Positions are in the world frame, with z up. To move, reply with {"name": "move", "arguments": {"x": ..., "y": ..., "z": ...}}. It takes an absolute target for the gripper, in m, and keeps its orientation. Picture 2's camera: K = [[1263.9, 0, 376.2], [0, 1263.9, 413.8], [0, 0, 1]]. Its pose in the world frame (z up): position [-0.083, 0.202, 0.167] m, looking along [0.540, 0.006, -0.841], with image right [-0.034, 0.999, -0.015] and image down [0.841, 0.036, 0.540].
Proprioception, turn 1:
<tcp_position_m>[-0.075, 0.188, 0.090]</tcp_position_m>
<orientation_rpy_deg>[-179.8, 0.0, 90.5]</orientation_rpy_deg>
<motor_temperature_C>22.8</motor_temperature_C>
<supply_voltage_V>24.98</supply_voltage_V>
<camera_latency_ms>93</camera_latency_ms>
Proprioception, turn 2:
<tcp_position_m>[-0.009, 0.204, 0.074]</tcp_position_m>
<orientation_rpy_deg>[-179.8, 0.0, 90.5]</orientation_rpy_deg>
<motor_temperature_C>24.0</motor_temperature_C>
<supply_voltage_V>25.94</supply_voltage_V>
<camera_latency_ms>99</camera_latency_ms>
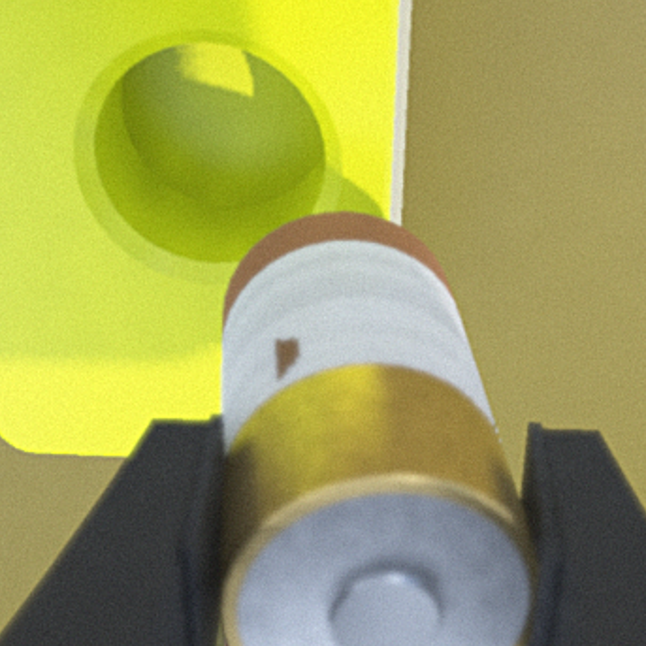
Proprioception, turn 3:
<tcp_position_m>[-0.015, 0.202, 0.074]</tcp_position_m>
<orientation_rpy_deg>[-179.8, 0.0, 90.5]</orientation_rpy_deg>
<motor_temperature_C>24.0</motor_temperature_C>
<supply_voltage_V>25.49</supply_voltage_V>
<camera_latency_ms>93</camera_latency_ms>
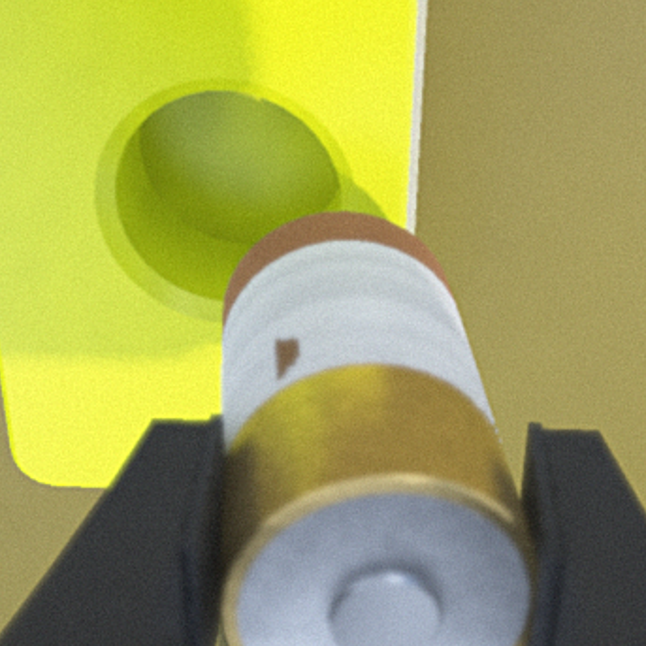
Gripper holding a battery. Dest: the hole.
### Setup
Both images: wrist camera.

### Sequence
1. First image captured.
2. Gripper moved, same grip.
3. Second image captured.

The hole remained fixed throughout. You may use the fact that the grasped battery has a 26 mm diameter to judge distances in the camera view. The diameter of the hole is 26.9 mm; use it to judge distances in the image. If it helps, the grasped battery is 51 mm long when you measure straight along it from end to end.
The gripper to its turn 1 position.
{"name": "move", "arguments": {"x": -0.075, "y": 0.188, "z": 0.090}}
